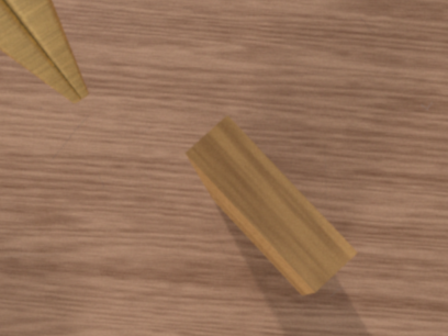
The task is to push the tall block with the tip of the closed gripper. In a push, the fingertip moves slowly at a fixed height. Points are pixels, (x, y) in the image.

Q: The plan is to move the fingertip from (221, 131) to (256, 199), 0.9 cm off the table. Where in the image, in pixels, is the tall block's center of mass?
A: (271, 220)

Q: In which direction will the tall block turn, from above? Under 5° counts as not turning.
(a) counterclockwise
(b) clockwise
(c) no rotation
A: c
